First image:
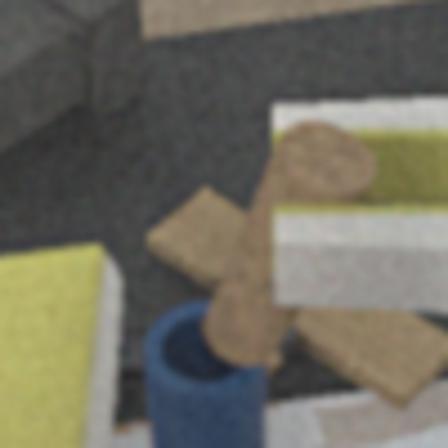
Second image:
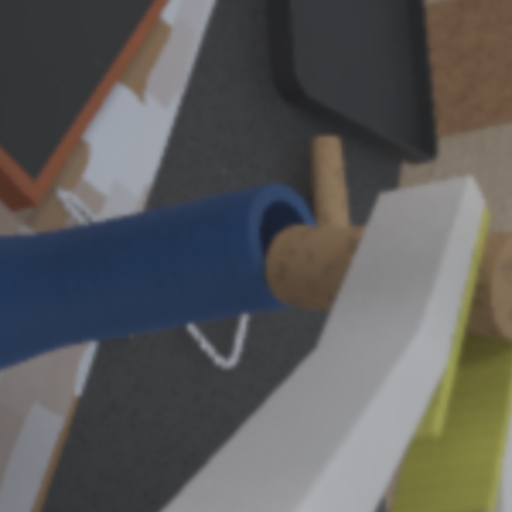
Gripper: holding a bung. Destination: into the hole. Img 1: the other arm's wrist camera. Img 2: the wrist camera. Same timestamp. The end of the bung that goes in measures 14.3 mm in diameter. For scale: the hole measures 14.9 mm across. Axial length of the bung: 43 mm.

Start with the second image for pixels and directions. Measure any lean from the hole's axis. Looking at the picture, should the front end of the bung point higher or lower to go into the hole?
lower
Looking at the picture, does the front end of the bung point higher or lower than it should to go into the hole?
higher
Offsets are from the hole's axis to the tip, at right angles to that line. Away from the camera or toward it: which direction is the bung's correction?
Away from the camera.
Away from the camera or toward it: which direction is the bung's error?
Toward the camera.
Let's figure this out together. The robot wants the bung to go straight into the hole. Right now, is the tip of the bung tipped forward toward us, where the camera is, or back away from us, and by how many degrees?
Back away from us, 14 degrees.
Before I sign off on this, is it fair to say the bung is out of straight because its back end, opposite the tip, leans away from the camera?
No
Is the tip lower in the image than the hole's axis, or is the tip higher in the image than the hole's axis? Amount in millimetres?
lower, 4 mm
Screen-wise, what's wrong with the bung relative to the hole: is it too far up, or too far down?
It's too far down on the screen.
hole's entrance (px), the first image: x=205, y=347
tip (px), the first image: x=241, y=333
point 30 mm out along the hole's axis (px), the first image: x=200, y=222
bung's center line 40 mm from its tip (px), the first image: x=321, y=168
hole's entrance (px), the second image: x=287, y=244
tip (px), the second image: x=297, y=265
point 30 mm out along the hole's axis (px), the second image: x=453, y=212
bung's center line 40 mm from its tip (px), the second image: x=505, y=285
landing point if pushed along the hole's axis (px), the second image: x=276, y=269
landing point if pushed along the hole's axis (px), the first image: x=241, y=349
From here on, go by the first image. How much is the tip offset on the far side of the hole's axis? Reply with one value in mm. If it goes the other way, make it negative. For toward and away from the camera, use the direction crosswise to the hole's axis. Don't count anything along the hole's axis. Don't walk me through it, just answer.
0
